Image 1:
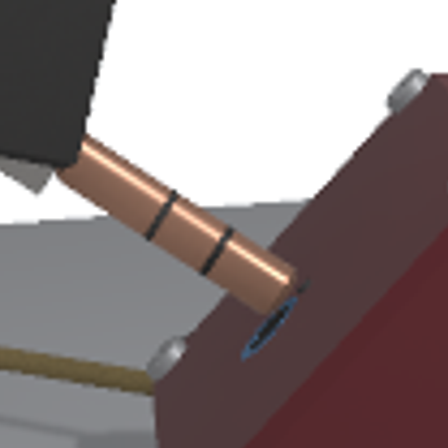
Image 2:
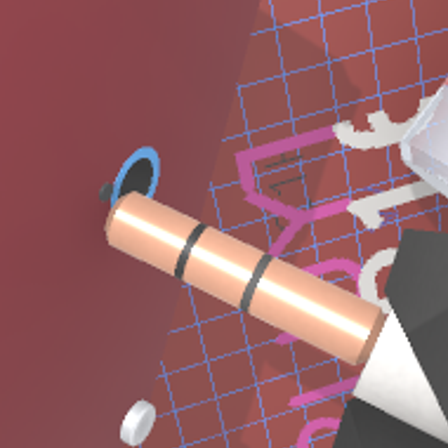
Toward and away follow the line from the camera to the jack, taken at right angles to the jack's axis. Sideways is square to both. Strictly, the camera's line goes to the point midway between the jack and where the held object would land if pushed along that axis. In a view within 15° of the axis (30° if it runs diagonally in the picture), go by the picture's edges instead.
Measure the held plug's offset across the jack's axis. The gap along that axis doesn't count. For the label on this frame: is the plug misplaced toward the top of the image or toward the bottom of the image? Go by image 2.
Bottom

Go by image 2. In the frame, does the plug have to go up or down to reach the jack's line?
It has to go up in the frame.

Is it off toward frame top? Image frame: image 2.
No

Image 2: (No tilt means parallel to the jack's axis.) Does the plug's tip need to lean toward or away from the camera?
It needs to lean away from the camera.

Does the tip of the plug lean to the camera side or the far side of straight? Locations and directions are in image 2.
It leans to the camera side, by 11°.

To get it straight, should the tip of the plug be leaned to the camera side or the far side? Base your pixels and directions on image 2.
Lean it 11° to the far side.

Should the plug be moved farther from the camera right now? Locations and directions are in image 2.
Yes

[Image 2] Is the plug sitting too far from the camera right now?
No

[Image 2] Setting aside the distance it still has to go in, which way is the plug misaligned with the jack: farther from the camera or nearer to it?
Nearer

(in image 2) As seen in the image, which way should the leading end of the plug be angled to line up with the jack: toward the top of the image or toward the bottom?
bottom

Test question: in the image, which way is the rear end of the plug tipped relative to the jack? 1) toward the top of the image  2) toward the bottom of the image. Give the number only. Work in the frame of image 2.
2

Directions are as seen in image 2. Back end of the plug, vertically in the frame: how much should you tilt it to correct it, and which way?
2°, up
